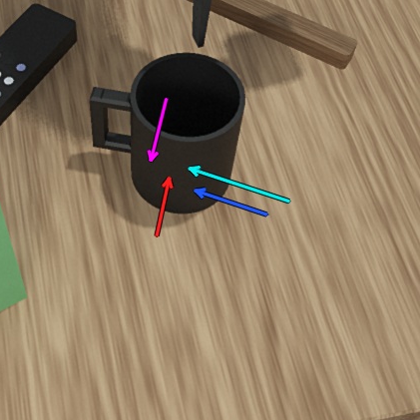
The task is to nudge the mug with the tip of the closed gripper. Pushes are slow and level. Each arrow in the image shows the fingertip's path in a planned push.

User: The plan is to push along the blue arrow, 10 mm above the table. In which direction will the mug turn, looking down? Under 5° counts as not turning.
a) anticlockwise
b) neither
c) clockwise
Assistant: c
